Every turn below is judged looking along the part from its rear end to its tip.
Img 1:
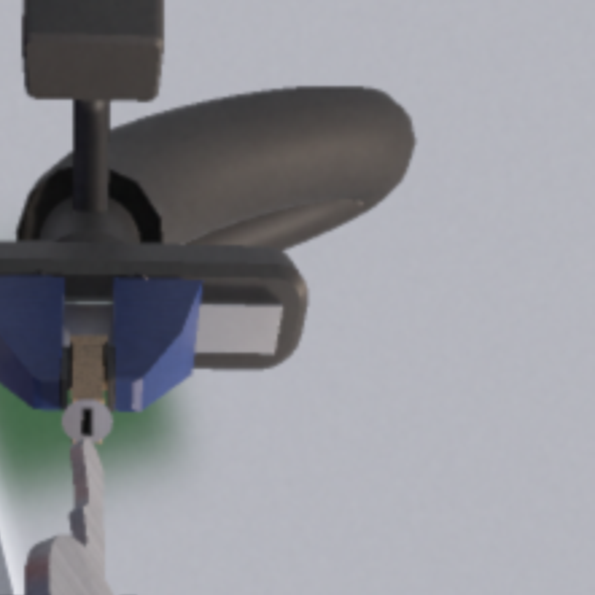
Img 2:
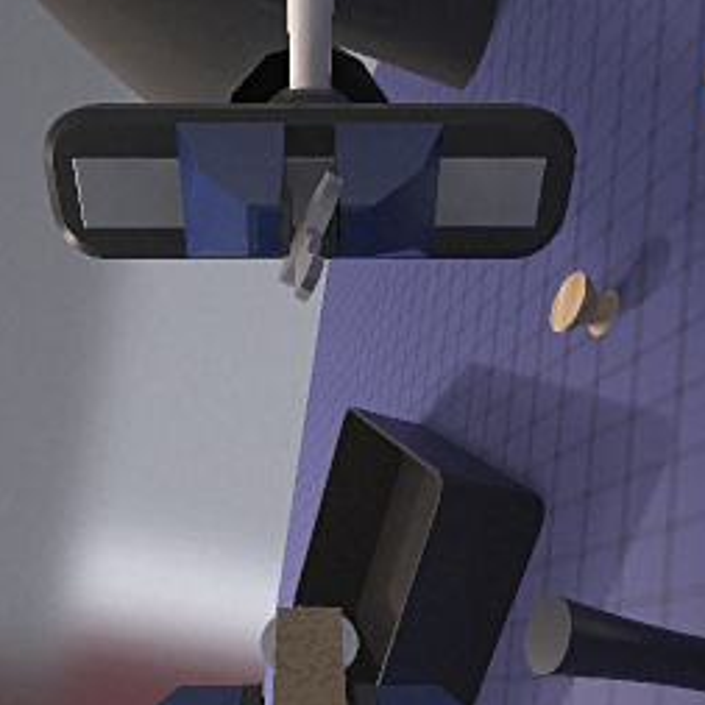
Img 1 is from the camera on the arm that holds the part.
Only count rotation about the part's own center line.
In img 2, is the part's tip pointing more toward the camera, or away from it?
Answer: toward
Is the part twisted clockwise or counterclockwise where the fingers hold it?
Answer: counterclockwise
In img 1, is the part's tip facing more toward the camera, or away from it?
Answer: away
